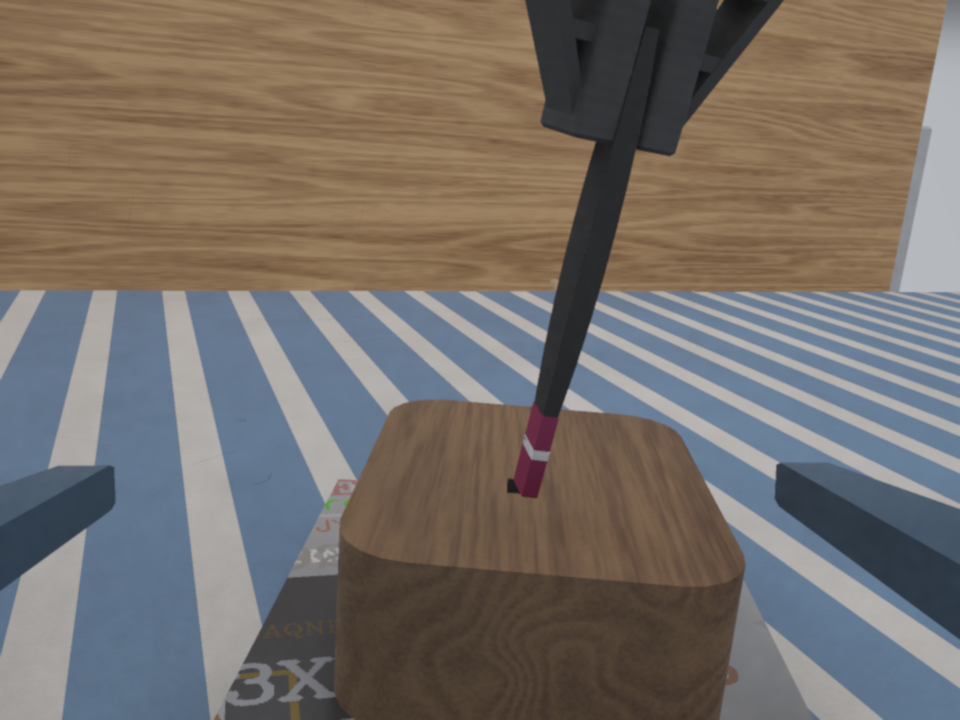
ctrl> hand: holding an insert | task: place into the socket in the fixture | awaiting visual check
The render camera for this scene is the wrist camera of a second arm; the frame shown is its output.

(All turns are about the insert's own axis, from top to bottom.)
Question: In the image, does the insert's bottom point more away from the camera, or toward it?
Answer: Away
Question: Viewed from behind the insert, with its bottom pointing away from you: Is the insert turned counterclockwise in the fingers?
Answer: No
